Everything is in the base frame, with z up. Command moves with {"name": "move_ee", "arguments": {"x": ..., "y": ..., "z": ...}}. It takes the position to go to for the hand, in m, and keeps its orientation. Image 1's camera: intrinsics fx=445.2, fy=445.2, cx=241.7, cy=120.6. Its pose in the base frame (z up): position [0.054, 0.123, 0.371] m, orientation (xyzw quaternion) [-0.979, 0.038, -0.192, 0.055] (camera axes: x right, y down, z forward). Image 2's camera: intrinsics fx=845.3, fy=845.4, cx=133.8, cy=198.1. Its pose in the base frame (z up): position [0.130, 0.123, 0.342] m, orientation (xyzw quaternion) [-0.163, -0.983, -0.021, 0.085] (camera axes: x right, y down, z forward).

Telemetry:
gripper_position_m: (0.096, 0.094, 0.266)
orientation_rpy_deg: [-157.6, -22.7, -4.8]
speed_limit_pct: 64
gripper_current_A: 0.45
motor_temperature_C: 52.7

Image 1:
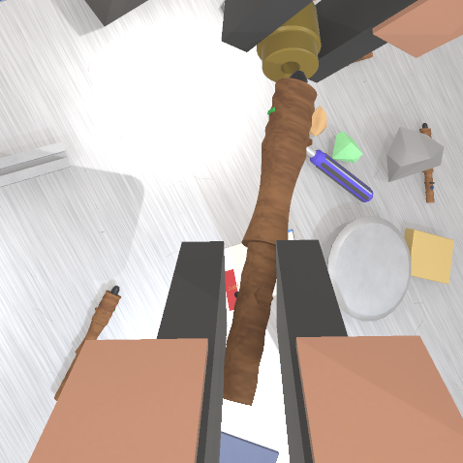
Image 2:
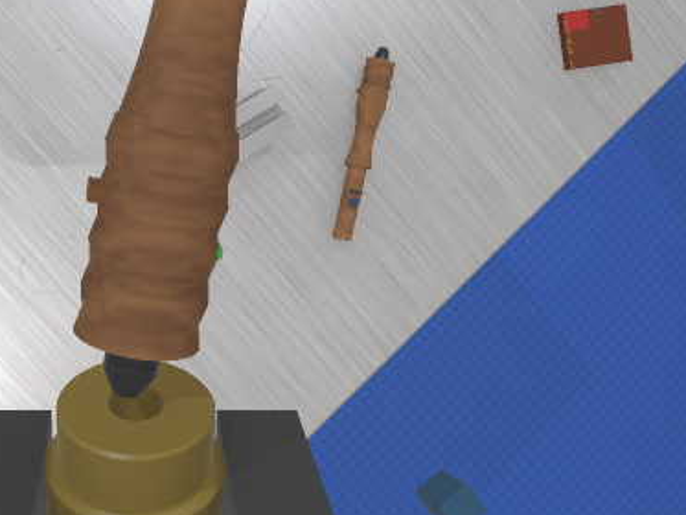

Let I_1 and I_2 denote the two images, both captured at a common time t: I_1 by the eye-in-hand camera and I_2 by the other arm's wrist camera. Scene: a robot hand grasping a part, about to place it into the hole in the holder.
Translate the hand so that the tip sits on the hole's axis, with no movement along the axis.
{"name": "move_ee", "arguments": {"x": 0.094, "y": 0.093, "z": 0.264}}
